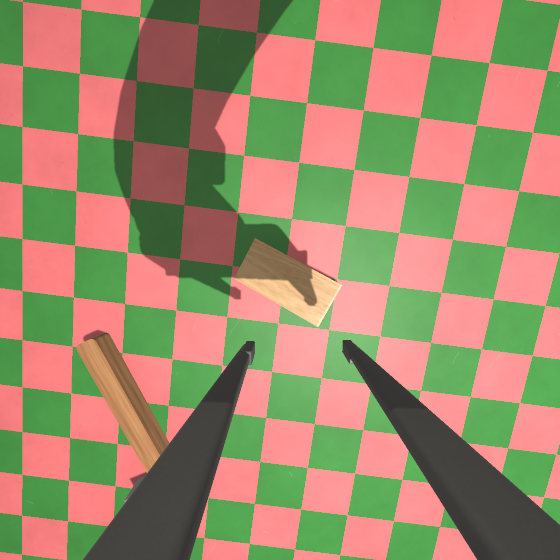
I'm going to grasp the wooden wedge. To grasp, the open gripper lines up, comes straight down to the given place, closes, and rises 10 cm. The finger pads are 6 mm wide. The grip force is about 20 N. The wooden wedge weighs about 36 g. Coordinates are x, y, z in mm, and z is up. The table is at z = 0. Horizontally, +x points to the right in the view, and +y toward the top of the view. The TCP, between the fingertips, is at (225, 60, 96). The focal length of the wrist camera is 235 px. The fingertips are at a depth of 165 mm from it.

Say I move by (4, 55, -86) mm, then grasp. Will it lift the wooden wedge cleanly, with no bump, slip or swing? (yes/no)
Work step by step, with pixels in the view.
Open fingertips: (267, 263) and (326, 262)
Their height above the table: 10 mm
Way in: clear.
The fingers overlap it by 4 mm from their tips.
They meet a corner or a slope.
That's too steep for friction to hold.
Answer: no

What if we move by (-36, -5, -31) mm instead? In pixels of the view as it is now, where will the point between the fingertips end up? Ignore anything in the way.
(252, 337)

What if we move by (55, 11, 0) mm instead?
(378, 331)

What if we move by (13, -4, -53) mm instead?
(308, 328)

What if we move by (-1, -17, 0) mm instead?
(296, 369)
